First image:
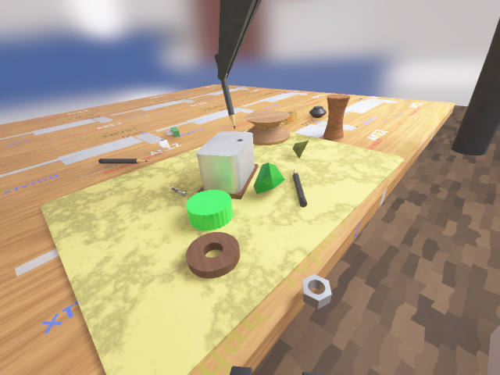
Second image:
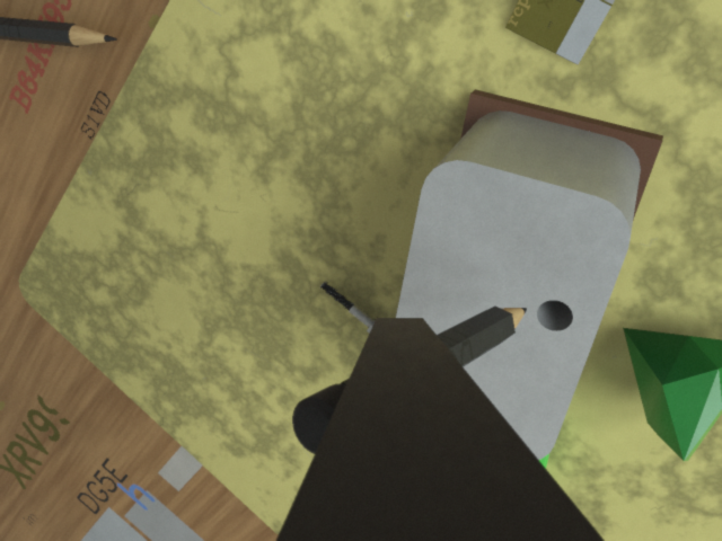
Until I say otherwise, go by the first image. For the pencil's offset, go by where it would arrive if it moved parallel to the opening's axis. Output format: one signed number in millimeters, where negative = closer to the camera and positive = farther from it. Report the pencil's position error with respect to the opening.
8.4
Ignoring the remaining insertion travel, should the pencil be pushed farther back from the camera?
No.
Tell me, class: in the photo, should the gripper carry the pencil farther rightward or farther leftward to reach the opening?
It should carry it farther rightward.
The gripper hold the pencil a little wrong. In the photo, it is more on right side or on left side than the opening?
Left side
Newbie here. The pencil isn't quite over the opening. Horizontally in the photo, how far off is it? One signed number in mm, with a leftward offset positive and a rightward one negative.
+4.7 mm
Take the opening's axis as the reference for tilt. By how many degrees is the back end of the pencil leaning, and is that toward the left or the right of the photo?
8°, toward the left.
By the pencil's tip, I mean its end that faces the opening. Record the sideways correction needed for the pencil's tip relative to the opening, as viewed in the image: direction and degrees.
Left, 8°
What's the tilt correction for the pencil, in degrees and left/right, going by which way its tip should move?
8° left
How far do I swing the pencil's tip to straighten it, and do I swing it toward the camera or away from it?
17°, away from the camera
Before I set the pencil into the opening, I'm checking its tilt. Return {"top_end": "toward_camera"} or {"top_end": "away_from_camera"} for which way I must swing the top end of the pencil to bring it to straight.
{"top_end": "toward_camera"}
